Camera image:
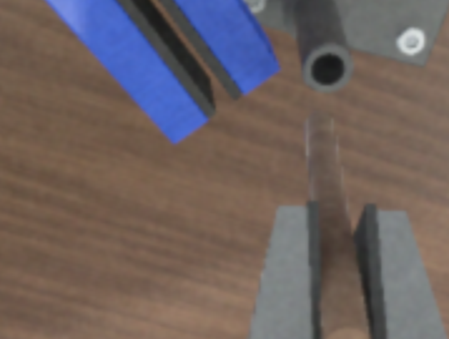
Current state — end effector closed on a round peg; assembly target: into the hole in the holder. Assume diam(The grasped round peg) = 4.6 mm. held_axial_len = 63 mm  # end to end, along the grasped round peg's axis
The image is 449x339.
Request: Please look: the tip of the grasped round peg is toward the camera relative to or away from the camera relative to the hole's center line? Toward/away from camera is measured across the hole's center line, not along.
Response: Away
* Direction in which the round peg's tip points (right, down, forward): [0.10, -0.48, 0.87]
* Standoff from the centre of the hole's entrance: 1.58 cm
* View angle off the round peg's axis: 21 deg

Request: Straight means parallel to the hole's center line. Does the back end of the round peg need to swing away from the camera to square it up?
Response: Yes
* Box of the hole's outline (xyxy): [310, 53, 345, 85]
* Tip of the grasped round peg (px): (318, 120)
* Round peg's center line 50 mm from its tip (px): (338, 280)
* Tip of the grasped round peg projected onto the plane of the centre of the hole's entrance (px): (311, 81)

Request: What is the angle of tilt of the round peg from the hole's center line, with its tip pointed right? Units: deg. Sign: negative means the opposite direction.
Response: 1

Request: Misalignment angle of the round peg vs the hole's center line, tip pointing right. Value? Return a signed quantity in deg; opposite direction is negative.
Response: 1
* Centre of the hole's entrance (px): (327, 69)
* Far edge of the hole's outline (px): (330, 85)
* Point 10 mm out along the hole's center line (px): (332, 92)
